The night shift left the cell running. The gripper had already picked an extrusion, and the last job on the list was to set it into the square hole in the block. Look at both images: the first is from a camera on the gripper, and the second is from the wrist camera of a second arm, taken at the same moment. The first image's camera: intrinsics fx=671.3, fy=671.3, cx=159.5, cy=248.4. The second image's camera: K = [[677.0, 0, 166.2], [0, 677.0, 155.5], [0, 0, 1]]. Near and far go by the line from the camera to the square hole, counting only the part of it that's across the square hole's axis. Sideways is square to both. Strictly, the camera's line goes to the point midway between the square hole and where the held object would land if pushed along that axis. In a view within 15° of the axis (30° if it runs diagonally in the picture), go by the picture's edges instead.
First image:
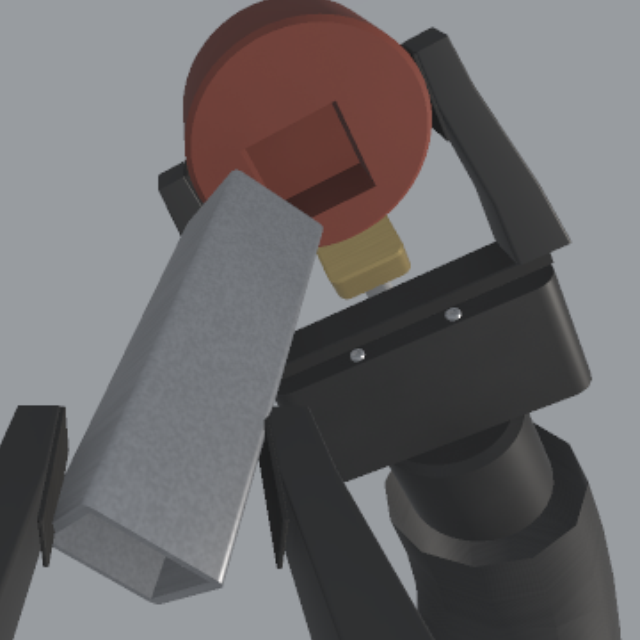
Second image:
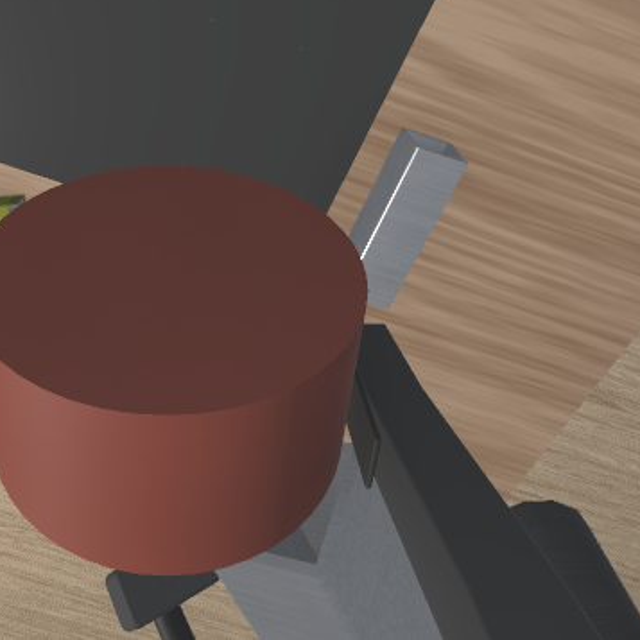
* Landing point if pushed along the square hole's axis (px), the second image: (286, 438)
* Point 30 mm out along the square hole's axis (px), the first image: (329, 211)
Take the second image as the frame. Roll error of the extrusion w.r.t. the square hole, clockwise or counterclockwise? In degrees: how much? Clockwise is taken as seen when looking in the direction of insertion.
Counterclockwise, 29 degrees
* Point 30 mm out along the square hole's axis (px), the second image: (180, 530)
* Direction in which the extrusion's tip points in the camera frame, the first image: [0.34, -0.67, 0.65]
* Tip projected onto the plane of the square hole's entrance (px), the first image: (245, 202)
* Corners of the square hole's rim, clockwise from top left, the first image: (240, 151), (335, 100), (376, 186), (284, 231)
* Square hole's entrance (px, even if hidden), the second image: (181, 437)
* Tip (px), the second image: (280, 495)
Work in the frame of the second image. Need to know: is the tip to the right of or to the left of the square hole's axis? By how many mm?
Right, 21.2 mm
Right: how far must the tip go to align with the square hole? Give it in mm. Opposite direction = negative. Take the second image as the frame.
-21.2
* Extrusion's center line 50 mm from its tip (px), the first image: (197, 366)
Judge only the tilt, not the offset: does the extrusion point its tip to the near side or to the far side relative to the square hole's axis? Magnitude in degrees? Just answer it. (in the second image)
Far side, 1 degree
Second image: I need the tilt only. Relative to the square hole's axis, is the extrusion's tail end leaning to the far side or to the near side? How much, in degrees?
Near side, 1 degree
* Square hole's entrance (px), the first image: (309, 168)
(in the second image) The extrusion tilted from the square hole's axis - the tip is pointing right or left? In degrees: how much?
Left, 26 degrees
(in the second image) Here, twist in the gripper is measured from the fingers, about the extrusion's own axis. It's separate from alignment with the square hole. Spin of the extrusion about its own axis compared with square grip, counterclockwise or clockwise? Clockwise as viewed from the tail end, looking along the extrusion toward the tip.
Clockwise
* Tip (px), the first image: (251, 227)
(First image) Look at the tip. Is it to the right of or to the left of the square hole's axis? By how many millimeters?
Left, 21.1 mm
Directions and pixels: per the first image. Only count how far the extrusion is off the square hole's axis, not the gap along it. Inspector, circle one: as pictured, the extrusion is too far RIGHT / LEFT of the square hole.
Left
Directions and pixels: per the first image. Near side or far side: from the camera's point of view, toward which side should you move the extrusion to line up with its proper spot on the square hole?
Near side
